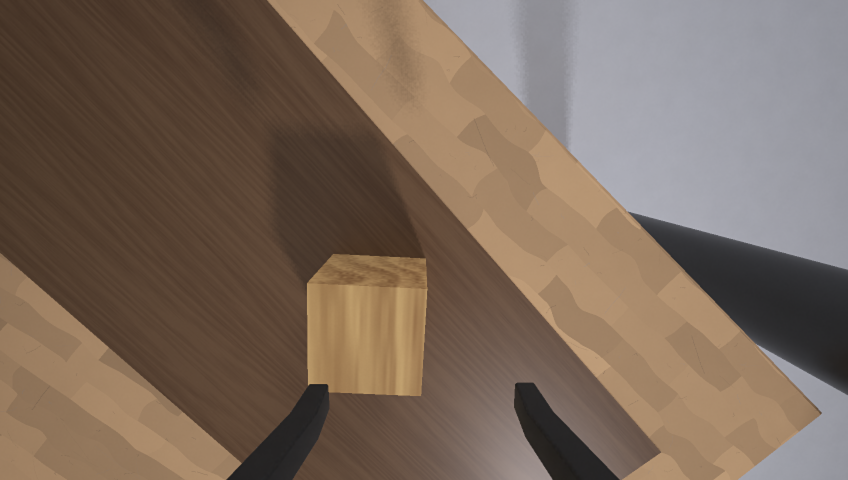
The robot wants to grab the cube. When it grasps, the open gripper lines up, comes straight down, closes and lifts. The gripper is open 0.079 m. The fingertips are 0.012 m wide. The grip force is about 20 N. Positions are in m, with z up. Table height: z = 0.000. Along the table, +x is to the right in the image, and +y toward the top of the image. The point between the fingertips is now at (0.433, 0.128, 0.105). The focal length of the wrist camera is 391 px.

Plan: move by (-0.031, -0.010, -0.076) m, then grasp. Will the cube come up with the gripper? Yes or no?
Yes
